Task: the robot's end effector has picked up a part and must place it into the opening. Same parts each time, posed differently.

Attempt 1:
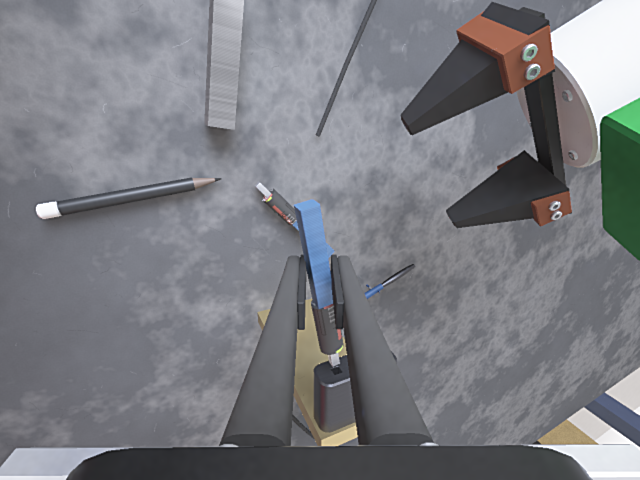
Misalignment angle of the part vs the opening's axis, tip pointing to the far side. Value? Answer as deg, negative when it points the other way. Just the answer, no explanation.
+5
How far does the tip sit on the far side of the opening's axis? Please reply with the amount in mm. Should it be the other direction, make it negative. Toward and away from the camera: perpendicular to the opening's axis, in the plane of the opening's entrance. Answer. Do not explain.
-2.8
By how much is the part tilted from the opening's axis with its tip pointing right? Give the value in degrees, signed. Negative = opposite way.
+8
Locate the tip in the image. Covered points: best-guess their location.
[334, 362]
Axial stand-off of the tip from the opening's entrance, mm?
7.9 mm

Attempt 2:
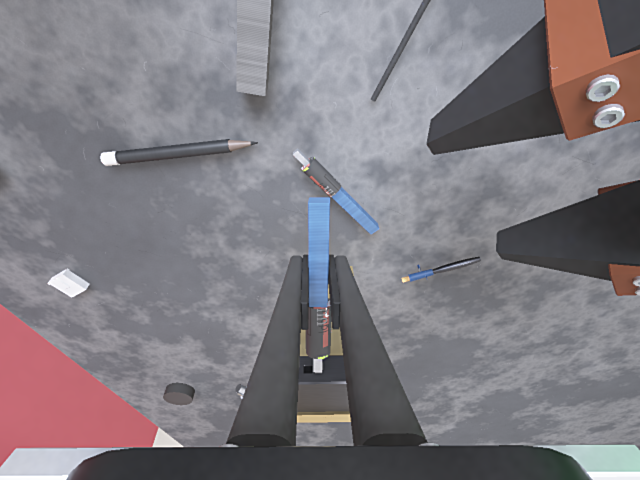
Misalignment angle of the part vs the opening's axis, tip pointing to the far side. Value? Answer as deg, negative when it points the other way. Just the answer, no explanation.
-16
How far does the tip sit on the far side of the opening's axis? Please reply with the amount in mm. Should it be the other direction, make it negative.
-8.4
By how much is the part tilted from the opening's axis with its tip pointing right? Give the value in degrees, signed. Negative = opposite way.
-1
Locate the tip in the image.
[318, 369]
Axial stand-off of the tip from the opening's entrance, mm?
14.7 mm

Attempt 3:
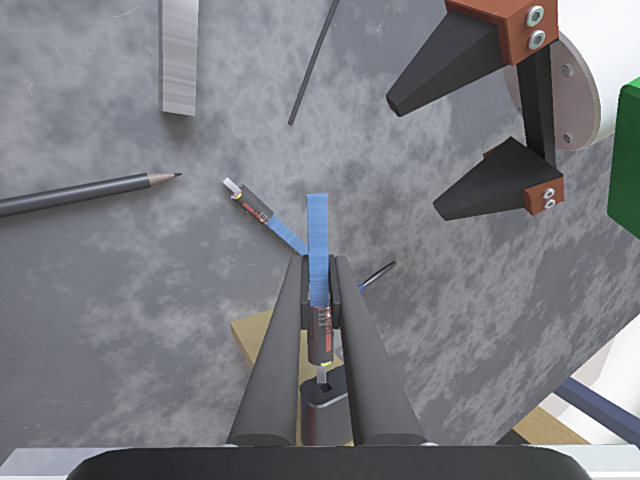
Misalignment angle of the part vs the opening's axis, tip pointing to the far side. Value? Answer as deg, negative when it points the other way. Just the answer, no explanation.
-10
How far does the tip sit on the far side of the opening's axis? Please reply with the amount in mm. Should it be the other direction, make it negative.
+3.4
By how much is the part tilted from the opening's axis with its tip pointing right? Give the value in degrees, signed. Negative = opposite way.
+2
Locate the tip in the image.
[321, 380]
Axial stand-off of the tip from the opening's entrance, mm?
0.5 mm

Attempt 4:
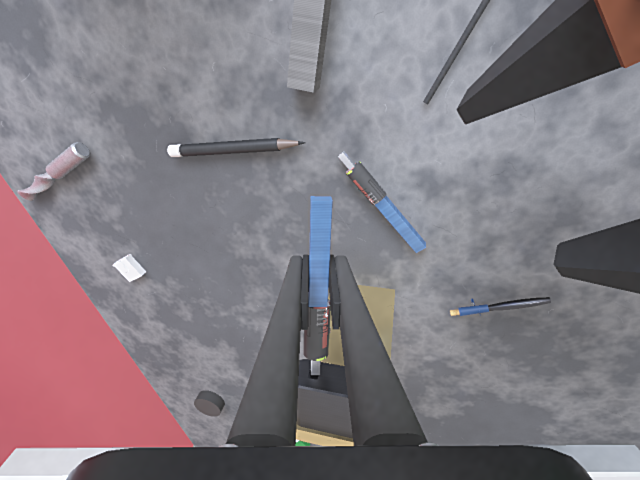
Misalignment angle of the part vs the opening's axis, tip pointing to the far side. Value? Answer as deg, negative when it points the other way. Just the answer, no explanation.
-10
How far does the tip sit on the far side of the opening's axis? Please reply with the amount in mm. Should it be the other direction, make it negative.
+0.9
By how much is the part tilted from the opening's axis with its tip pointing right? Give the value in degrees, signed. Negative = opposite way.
-4
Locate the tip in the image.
[315, 372]
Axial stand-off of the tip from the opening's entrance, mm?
0.6 mm

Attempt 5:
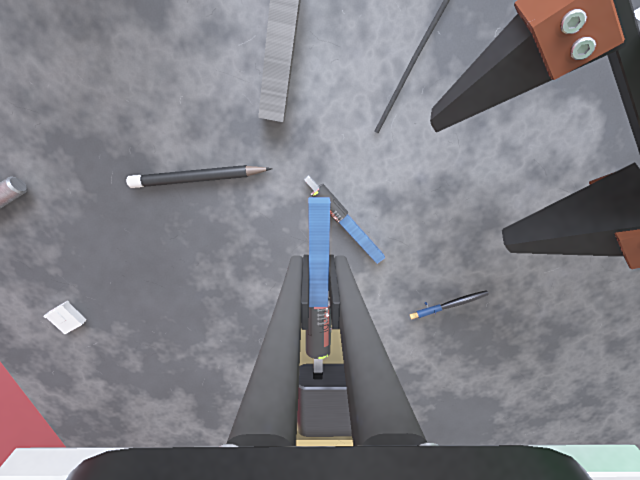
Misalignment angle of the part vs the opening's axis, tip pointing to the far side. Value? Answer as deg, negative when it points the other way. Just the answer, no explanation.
0
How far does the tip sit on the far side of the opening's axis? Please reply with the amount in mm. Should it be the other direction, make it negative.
0.0
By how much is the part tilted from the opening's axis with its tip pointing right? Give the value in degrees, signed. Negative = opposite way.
0
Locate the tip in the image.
[318, 369]
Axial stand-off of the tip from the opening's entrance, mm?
3.9 mm

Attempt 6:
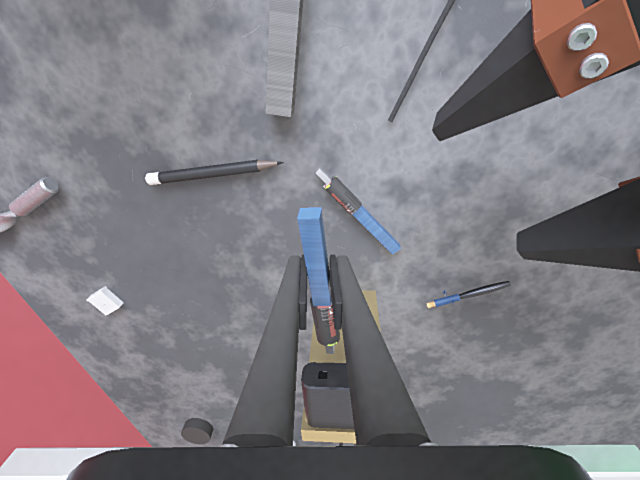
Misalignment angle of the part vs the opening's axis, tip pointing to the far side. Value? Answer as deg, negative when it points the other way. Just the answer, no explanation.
+7
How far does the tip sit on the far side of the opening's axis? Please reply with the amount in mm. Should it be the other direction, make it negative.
+7.4
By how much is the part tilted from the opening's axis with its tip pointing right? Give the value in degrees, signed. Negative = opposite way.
+4
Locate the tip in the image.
[330, 350]
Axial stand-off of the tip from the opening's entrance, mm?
9.3 mm

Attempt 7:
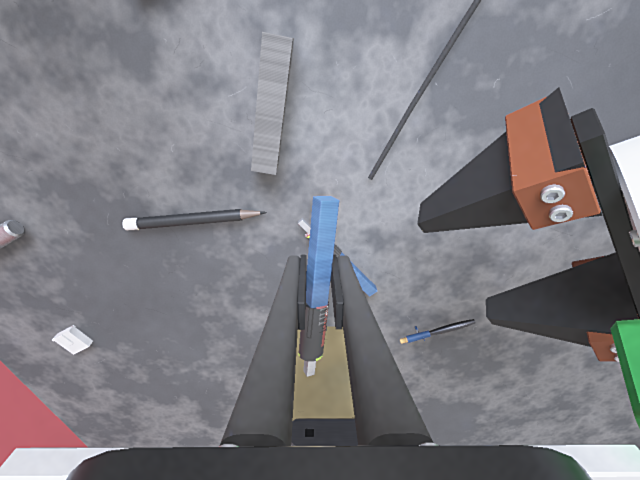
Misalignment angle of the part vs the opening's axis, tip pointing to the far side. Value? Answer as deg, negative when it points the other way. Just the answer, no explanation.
-10
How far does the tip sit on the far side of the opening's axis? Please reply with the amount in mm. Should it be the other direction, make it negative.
+3.4
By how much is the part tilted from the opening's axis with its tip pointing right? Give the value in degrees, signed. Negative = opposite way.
-5
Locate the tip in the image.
[308, 372]
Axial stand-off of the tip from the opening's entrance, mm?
44.3 mm

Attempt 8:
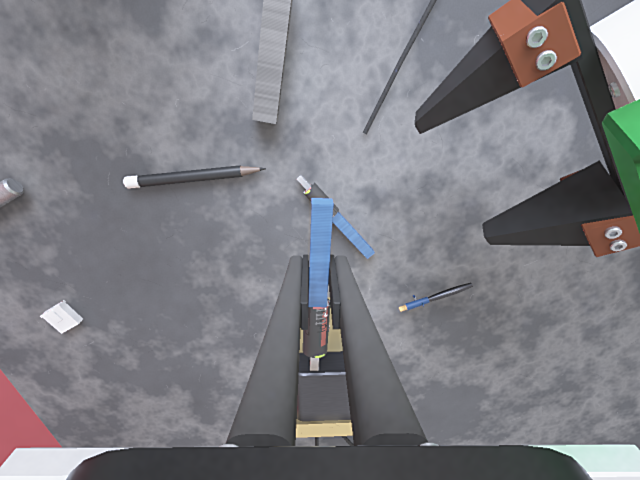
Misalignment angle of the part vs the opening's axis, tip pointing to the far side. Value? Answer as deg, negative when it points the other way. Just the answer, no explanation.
+1
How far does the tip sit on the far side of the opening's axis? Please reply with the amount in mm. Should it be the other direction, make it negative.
-9.2
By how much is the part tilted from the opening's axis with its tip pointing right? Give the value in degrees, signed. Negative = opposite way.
-2
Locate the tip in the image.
[314, 367]
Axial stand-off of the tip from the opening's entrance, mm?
5.7 mm
